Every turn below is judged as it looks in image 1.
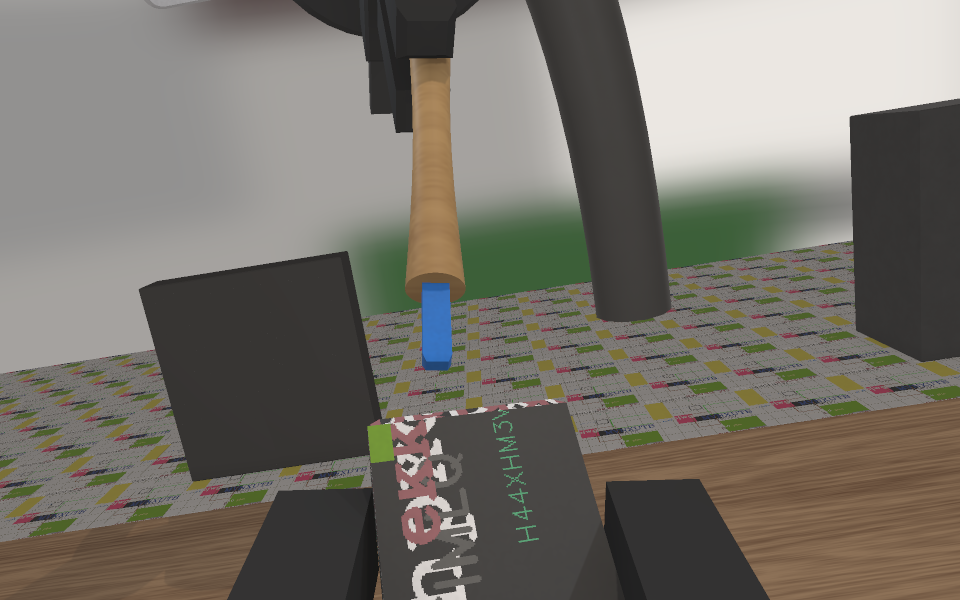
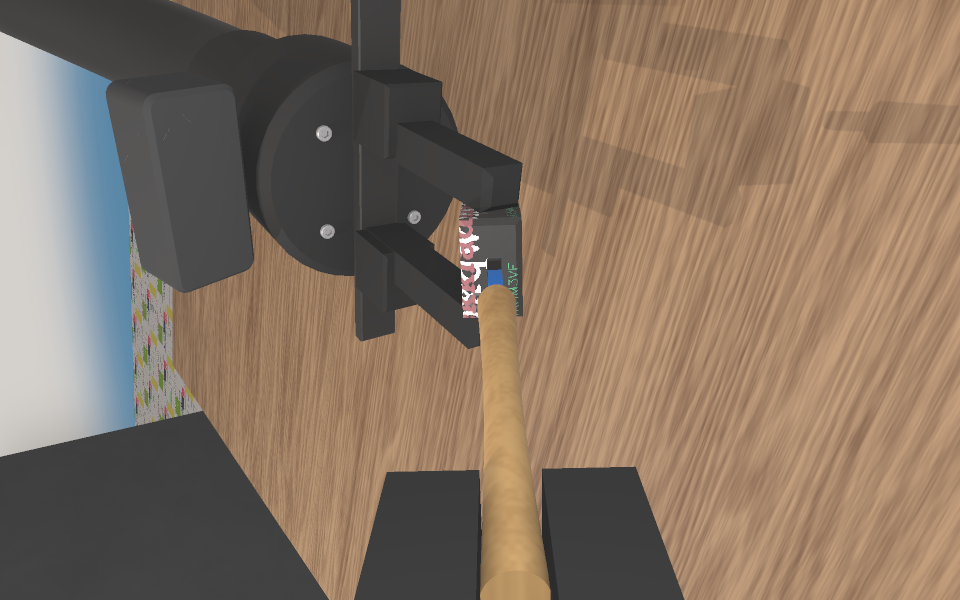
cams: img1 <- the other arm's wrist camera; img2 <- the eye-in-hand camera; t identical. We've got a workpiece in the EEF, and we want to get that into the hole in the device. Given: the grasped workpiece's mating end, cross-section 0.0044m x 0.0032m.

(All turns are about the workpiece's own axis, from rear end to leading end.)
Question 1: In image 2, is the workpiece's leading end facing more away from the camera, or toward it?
away
